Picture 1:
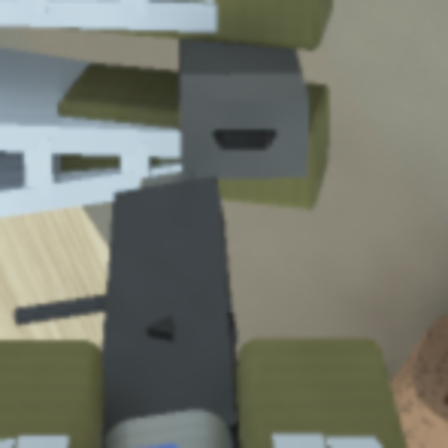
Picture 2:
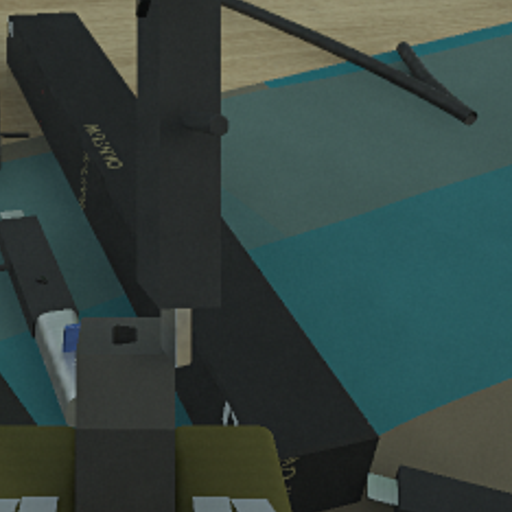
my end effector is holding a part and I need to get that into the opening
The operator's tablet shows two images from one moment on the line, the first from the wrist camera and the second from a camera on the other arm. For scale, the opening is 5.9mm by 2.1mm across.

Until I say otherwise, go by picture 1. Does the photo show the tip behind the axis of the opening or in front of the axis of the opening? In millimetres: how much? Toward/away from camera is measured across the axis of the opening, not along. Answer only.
3.6 mm behind
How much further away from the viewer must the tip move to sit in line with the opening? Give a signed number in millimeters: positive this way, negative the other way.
-3.6
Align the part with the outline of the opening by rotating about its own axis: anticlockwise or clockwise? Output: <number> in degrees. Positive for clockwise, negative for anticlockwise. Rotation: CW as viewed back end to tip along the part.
10
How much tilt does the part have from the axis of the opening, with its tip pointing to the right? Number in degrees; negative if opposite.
0
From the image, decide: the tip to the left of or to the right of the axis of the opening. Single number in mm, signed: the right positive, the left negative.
-7.2
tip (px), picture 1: (169, 180)
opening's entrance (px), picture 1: (244, 139)
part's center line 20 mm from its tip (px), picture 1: (170, 303)
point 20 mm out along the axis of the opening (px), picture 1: (259, 256)
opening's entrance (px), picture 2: (125, 334)
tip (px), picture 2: (176, 357)
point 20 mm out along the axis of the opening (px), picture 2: (125, 98)
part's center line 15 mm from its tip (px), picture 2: (176, 163)
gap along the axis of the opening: 0.2 mm
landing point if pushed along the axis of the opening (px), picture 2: (176, 359)
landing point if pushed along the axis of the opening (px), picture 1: (169, 179)
